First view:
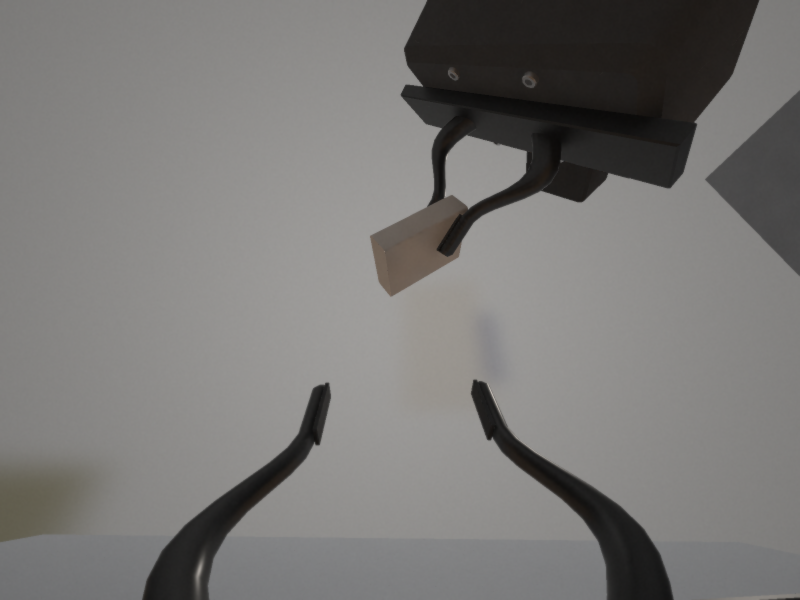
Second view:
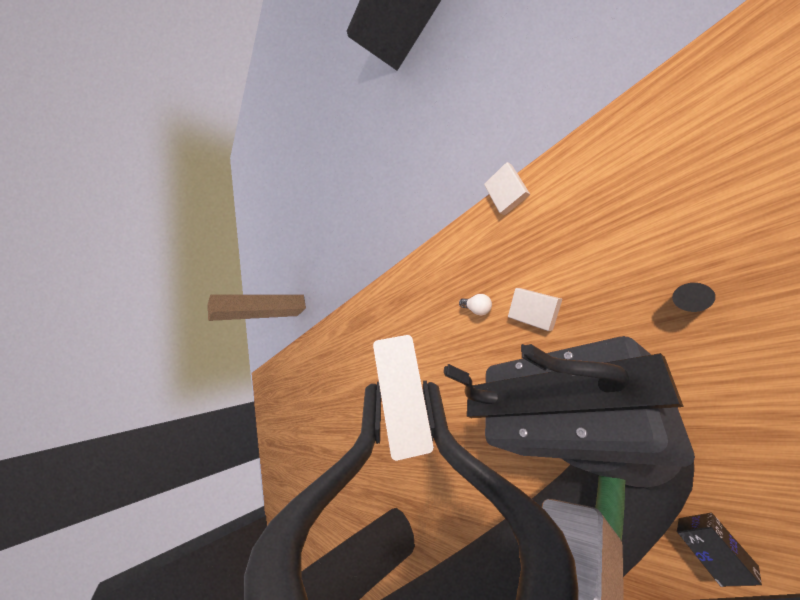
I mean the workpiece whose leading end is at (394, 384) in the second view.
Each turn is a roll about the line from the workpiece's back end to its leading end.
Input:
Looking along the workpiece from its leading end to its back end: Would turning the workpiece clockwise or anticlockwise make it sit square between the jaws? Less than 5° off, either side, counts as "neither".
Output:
Anticlockwise
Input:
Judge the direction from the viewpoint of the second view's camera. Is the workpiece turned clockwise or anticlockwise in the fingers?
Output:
Anticlockwise
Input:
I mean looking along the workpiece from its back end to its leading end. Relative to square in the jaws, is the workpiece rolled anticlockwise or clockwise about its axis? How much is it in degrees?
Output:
Anticlockwise, 10°
